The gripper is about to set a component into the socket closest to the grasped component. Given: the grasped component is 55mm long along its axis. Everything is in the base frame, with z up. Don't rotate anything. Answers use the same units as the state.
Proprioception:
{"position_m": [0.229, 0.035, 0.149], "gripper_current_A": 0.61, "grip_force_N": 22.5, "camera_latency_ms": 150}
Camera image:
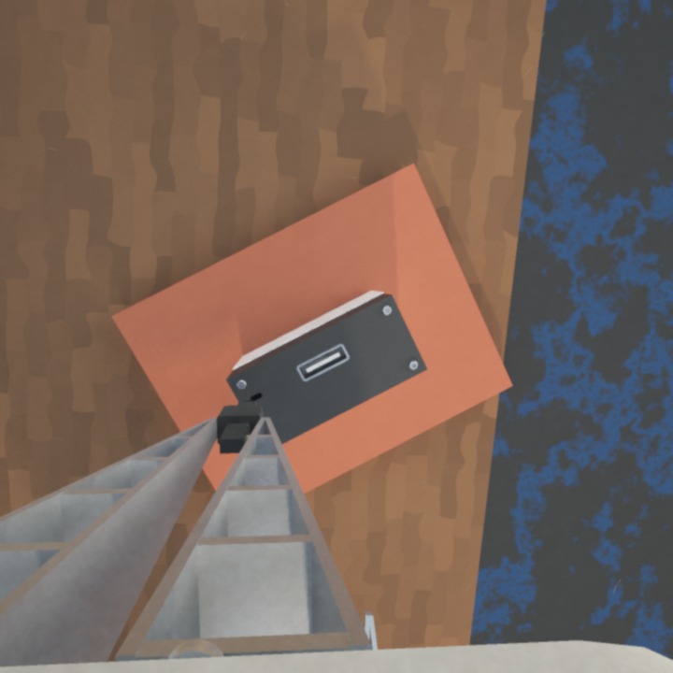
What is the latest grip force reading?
22.5 N
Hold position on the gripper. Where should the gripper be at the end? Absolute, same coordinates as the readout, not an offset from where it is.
[0.229, 0.035, 0.149]
